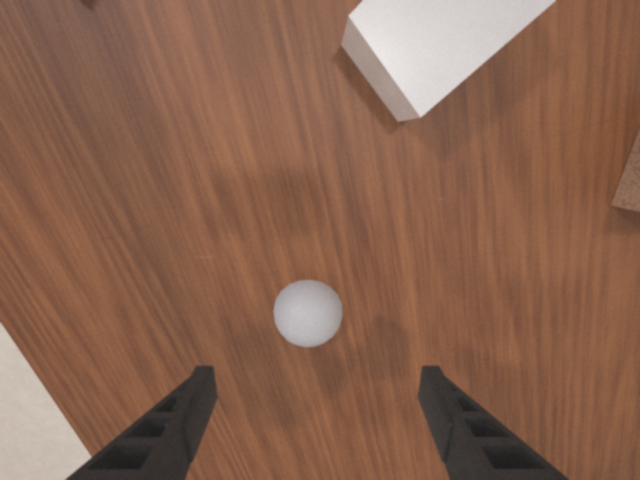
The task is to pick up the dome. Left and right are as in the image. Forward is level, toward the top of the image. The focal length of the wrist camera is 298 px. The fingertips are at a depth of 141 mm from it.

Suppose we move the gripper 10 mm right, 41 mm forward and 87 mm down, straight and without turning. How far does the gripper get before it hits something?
About 81 mm
